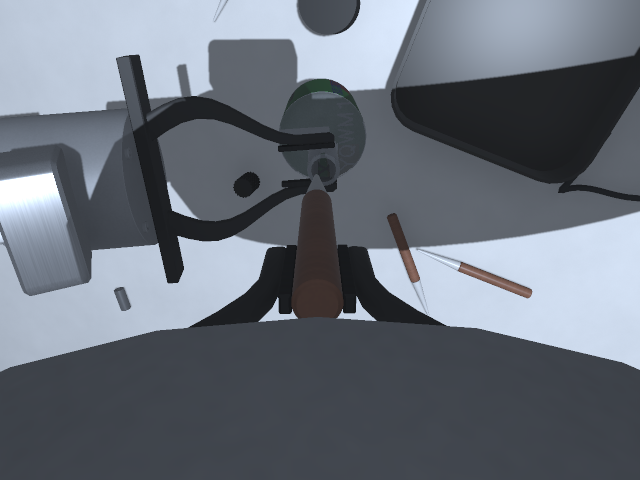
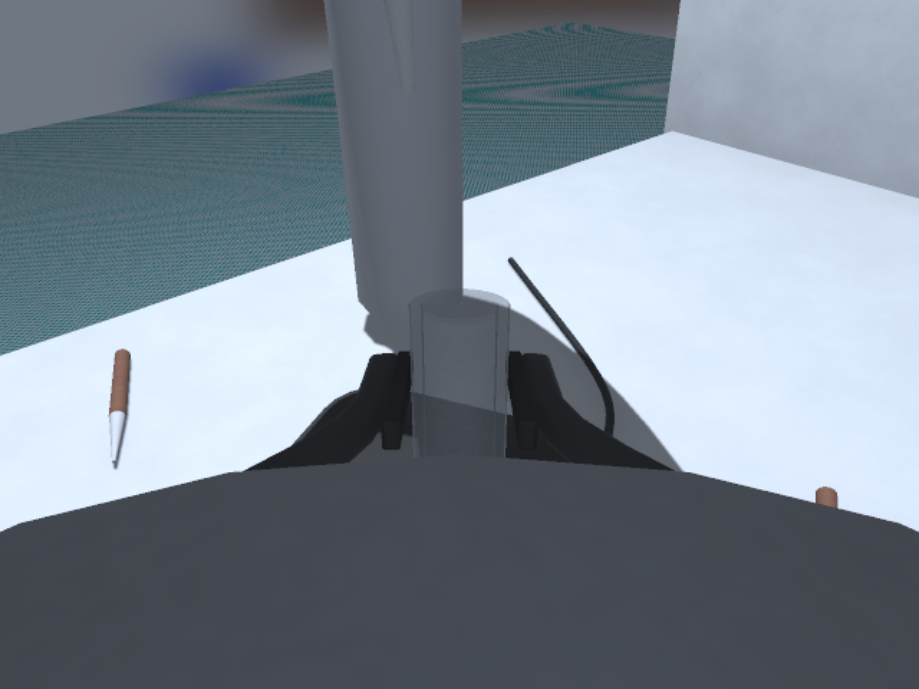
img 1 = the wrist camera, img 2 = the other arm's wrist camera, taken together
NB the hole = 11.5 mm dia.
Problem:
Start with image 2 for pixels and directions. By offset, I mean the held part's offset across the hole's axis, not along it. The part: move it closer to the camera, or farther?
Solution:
Farther
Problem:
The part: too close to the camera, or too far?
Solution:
Too close
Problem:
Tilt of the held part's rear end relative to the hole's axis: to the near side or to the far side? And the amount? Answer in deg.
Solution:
far side, 1°
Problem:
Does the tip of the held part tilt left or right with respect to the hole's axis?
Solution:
right
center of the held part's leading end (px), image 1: (316, 176)
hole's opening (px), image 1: (323, 170)
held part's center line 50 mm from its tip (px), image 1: (316, 211)
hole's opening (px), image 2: (459, 304)
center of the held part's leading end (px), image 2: (408, 92)
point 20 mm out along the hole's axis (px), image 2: (459, 168)
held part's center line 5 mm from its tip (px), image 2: (403, 50)
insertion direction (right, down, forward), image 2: [0.00, 0.92, 0.40]
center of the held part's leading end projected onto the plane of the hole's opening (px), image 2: (414, 311)
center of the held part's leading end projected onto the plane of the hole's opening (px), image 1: (316, 156)
